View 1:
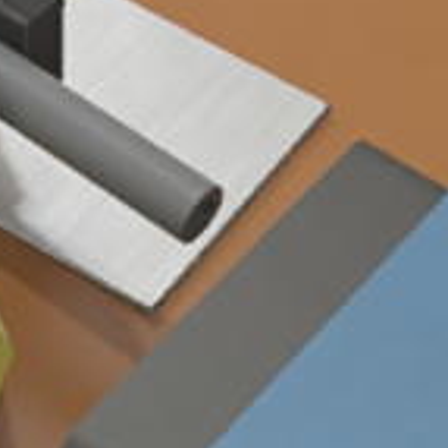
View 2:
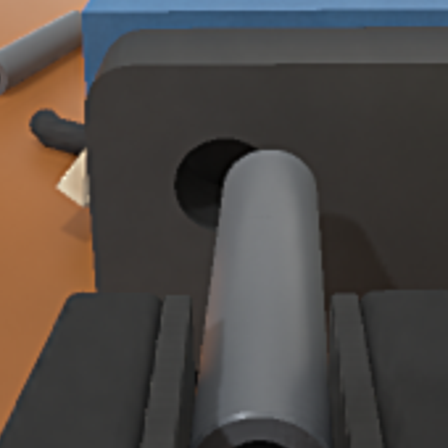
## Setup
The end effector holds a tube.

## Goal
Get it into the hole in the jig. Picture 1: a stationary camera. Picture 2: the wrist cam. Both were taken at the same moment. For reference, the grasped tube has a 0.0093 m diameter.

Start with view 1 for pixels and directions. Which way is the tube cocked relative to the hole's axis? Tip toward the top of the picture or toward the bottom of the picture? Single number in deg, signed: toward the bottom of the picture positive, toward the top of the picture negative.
1
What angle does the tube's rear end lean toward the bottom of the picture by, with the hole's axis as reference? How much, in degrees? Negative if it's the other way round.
-1
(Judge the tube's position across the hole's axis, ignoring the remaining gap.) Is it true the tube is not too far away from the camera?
Yes
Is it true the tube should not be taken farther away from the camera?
No
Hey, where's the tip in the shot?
(202, 215)
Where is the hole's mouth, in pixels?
(294, 259)
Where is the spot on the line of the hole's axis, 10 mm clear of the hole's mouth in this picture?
(234, 221)
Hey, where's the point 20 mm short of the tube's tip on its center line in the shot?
(88, 140)
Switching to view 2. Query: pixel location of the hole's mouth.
(225, 186)
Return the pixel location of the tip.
(270, 193)
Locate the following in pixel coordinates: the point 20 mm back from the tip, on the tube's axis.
(266, 287)
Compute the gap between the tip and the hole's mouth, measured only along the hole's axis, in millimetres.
12.1
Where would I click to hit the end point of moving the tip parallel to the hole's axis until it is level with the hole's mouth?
(268, 149)
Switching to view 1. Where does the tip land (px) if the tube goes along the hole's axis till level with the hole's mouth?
(275, 261)
